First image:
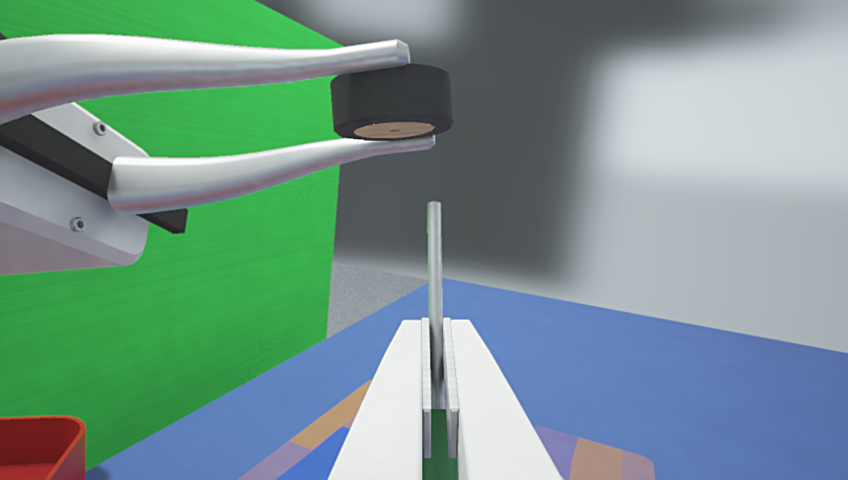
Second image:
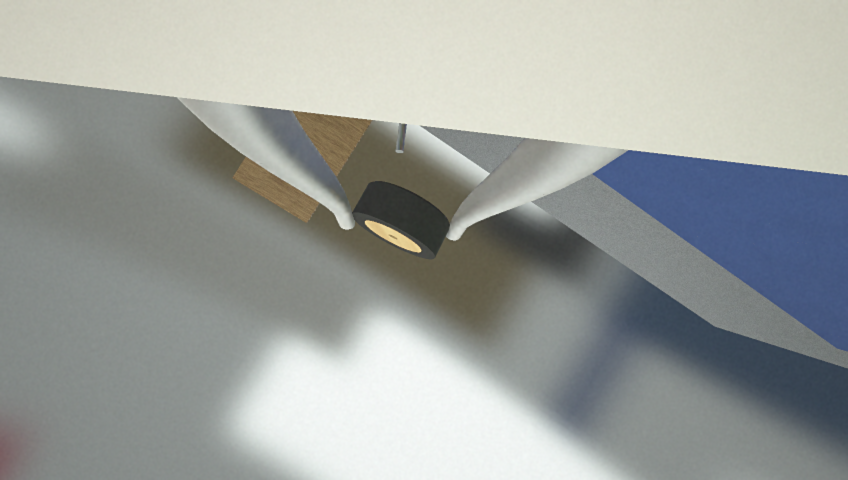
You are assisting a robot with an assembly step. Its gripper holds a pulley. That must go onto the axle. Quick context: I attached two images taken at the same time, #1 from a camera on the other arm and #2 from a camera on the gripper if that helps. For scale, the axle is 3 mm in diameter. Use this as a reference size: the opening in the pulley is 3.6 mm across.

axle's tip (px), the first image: (434, 204)
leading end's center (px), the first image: (394, 130)
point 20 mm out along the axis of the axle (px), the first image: (432, 128)
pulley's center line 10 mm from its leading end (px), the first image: (391, 92)
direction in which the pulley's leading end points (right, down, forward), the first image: [0.07, 1.00, 0.03]
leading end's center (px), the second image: (409, 205)
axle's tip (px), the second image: (399, 151)
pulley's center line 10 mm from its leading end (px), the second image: (396, 230)
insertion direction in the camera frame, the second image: [0.11, -0.97, 0.21]
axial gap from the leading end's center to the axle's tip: 24.1 mm
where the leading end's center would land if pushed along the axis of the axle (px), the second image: (417, 140)
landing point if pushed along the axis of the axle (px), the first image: (393, 216)

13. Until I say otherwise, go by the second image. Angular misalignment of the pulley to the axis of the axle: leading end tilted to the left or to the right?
right

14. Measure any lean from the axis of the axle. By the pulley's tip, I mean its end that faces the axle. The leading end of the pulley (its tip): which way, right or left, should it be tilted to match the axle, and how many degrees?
Left, 20°

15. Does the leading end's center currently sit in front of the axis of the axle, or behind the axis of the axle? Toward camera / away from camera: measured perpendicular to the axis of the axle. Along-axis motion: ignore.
in front

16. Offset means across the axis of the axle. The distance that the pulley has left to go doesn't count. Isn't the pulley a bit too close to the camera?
Yes

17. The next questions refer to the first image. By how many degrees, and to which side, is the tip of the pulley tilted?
4° to the right

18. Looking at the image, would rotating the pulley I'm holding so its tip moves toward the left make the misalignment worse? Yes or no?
No
